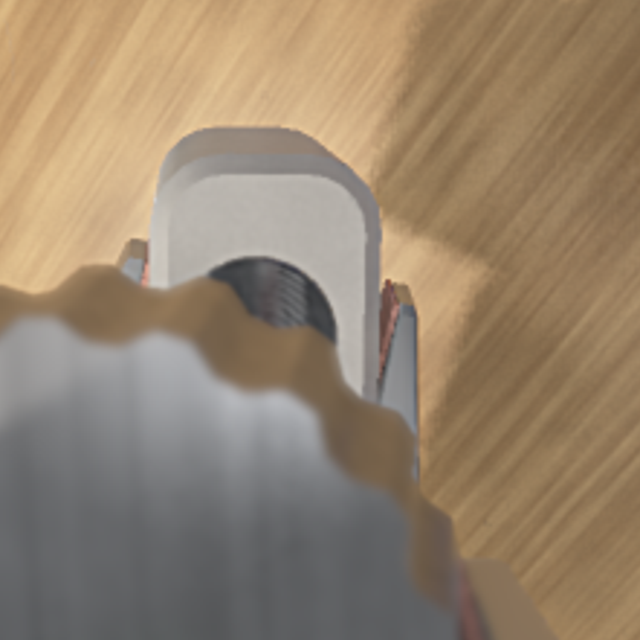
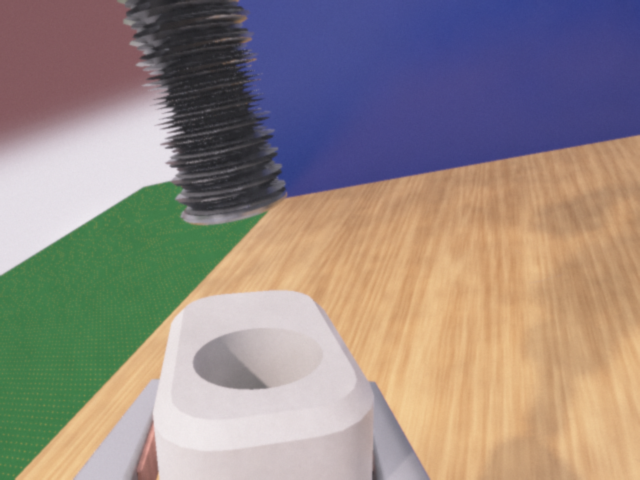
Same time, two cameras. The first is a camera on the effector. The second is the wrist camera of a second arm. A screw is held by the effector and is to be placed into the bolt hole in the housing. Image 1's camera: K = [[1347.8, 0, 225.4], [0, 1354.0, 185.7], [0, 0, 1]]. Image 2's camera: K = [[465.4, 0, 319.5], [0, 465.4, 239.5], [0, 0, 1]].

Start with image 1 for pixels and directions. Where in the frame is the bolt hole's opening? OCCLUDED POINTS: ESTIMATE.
(263, 395)
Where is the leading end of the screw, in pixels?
(258, 332)
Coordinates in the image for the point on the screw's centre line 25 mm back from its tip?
(214, 418)
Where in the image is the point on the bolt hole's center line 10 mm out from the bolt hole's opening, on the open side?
(268, 421)
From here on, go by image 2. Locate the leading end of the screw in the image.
(236, 207)
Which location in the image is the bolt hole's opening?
(258, 354)
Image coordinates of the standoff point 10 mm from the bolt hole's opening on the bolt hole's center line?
(256, 283)
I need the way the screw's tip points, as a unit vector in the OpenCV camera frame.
[0.18, 0.93, 0.33]
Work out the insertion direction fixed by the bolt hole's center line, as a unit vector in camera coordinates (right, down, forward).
[0.01, 0.97, 0.23]
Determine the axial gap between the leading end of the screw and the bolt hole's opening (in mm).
18.1
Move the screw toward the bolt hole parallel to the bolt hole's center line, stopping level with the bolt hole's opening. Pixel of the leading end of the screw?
(241, 322)
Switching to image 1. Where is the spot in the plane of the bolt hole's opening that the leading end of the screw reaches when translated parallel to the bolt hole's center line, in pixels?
(249, 296)
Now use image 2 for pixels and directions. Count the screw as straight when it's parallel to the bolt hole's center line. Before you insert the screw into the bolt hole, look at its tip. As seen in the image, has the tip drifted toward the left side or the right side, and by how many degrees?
The right side, 11 degrees
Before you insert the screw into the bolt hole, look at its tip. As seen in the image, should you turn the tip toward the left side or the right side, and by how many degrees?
The left side, 11 degrees
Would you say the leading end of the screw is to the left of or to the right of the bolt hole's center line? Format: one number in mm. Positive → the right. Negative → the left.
-2.2
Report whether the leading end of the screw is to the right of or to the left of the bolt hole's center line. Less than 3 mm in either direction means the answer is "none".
none
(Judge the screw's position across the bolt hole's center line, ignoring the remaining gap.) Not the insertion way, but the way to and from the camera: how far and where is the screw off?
11.1 mm too far from the camera
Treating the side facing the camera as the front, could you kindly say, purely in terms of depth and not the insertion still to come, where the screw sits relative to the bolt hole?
Behind it
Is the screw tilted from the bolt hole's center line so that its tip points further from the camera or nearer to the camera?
Further
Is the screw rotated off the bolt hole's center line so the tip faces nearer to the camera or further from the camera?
Further
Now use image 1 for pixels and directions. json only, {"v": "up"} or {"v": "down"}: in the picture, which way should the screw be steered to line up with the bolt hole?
{"v": "down"}
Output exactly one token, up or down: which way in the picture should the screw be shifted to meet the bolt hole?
down
